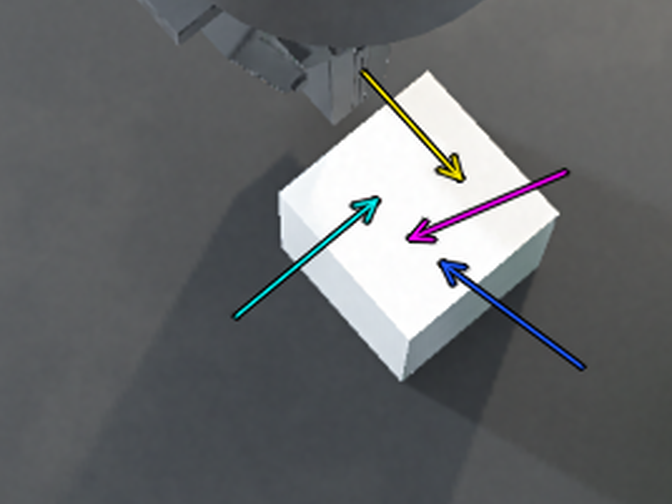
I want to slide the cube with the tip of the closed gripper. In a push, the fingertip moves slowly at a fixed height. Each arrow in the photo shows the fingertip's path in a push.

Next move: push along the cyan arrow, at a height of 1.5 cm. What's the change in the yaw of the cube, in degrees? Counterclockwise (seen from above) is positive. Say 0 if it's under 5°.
-25
